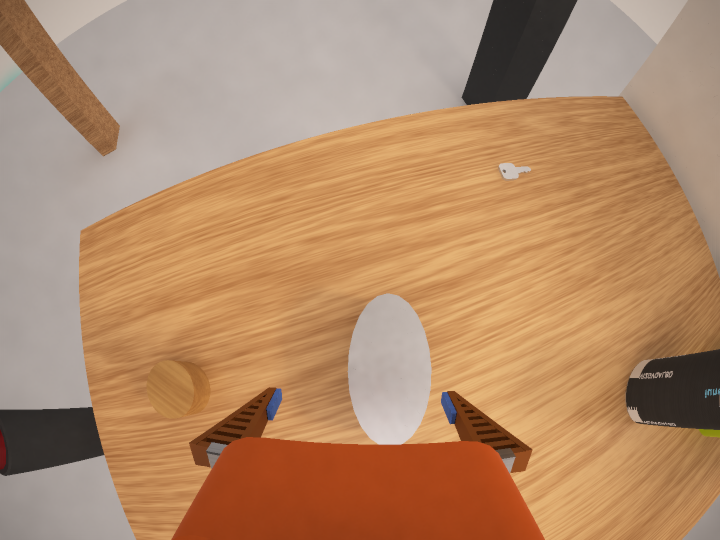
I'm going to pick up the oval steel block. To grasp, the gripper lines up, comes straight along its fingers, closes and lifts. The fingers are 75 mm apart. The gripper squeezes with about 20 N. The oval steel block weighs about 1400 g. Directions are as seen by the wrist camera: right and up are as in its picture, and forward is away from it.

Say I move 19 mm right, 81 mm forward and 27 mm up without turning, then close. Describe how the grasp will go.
It slips out of the fingers as they lift.
